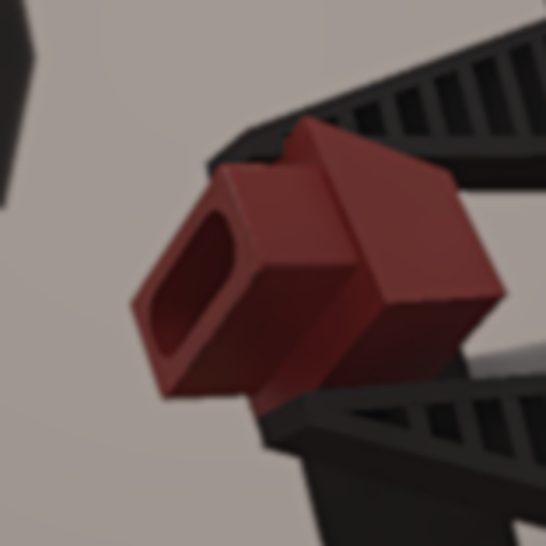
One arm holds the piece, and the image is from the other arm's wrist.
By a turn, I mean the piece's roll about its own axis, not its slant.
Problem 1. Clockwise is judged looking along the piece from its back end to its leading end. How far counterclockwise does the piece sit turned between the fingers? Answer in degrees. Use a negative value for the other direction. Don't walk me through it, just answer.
-17

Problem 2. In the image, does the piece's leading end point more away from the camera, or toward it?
Toward

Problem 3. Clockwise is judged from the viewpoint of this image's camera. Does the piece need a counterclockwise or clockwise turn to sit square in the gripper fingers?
Clockwise
